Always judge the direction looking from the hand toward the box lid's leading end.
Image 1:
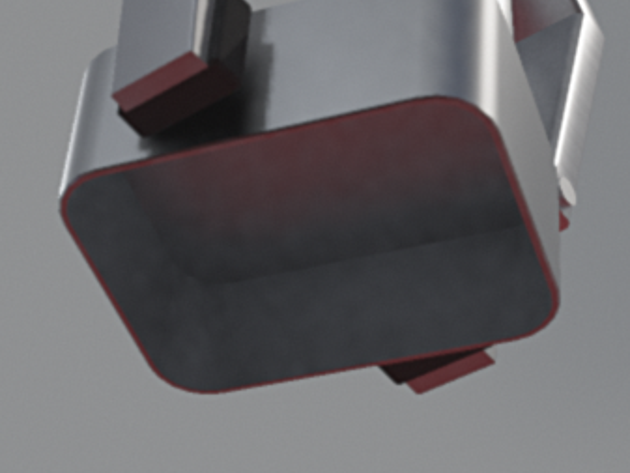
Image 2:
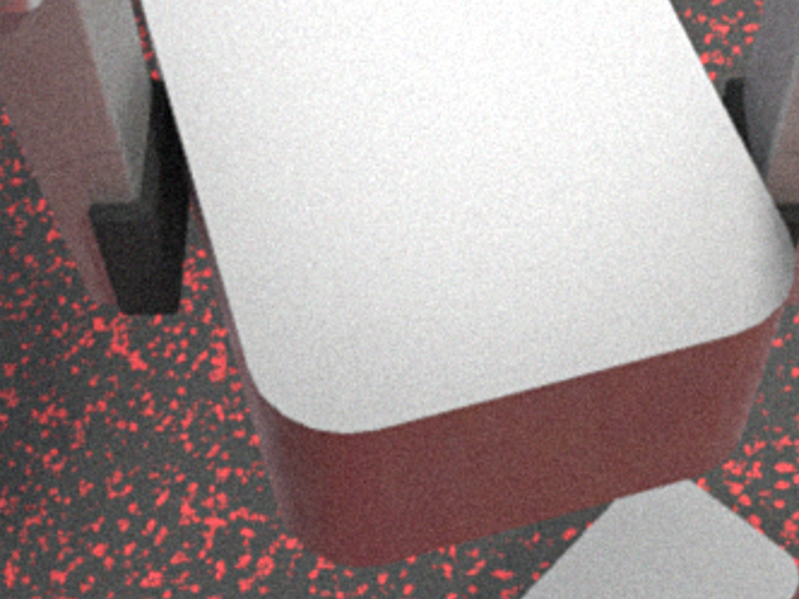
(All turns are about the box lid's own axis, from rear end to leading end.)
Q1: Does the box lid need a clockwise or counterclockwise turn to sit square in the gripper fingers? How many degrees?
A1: Clockwise, 17°

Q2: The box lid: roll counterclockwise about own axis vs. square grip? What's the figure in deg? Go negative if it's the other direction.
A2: 17

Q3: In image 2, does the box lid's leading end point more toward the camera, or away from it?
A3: Away
